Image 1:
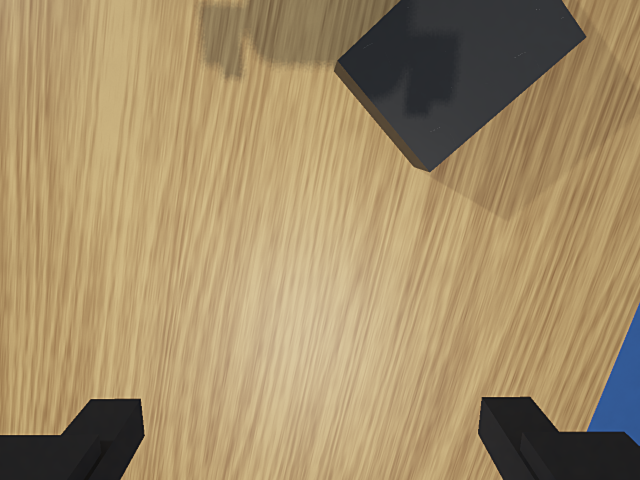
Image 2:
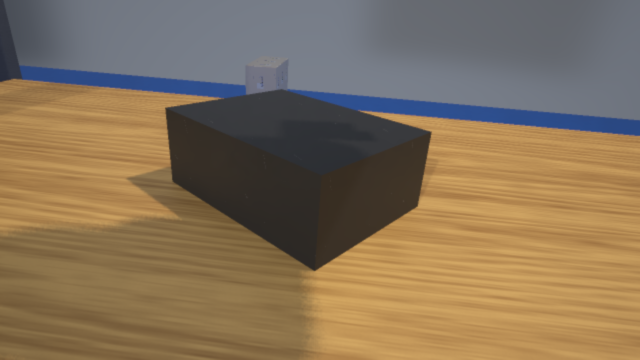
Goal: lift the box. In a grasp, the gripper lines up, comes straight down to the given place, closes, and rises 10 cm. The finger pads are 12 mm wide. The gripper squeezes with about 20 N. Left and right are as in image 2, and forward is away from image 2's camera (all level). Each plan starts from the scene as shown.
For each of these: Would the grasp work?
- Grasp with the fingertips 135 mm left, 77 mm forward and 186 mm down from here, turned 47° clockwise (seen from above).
Yes
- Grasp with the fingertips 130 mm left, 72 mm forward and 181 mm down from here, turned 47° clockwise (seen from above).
Yes
